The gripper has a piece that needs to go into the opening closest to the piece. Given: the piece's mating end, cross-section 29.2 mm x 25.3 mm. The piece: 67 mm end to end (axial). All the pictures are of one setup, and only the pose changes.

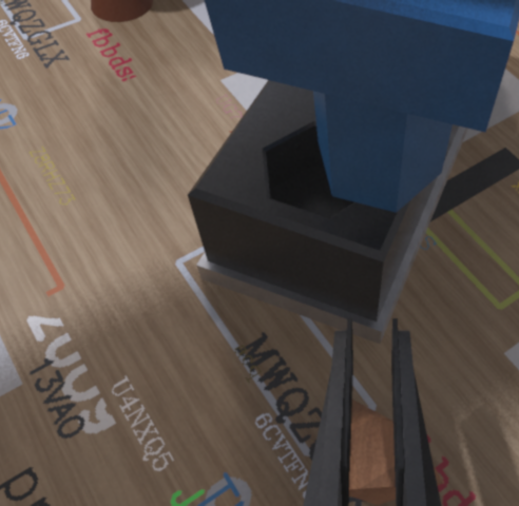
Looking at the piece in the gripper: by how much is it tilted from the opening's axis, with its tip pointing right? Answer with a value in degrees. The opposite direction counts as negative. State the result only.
2
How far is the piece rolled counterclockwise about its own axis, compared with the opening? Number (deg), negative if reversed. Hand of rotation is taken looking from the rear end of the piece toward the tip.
5
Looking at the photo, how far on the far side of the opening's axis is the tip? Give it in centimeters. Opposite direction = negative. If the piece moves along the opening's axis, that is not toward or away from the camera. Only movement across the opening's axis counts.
-0.57
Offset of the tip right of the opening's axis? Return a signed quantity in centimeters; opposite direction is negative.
1.38
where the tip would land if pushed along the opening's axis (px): [377, 186]

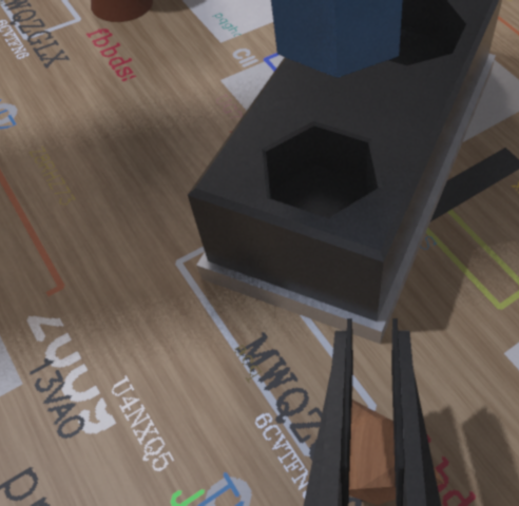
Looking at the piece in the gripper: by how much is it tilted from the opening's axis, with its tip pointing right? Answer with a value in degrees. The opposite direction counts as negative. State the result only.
1
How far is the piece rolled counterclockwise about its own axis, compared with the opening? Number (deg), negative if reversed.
-9
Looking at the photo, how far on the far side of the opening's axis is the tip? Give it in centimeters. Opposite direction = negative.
1.02
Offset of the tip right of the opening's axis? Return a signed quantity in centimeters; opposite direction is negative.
0.44
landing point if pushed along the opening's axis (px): [338, 137]

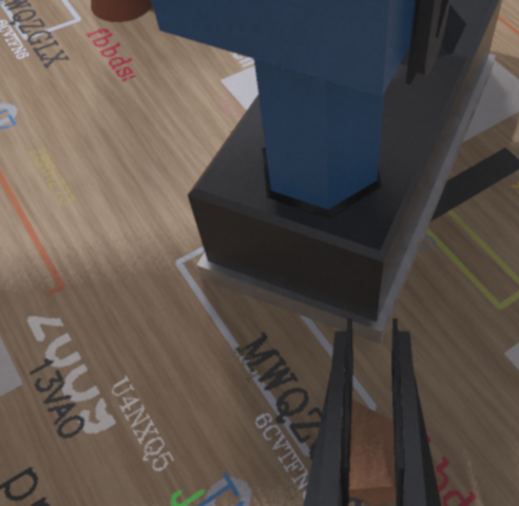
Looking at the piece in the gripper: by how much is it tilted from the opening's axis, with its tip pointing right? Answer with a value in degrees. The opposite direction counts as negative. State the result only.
0
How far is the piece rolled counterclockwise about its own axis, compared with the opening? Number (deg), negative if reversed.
0
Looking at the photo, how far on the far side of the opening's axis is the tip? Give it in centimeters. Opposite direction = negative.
0.00
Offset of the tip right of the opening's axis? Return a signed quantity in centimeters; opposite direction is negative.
0.00
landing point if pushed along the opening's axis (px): [321, 167]

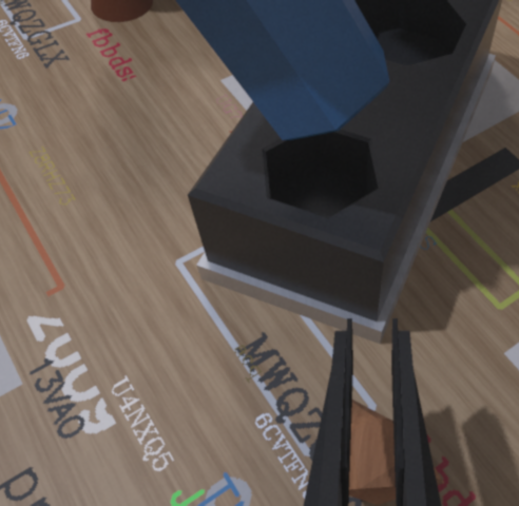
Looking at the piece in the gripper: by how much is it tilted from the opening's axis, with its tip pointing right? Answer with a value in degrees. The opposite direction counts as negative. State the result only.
31
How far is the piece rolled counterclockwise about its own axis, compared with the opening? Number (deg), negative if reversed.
-1
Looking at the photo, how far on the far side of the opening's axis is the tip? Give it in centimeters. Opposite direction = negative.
-0.29
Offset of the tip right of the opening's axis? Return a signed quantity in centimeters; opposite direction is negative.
0.37
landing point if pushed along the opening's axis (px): [336, 176]
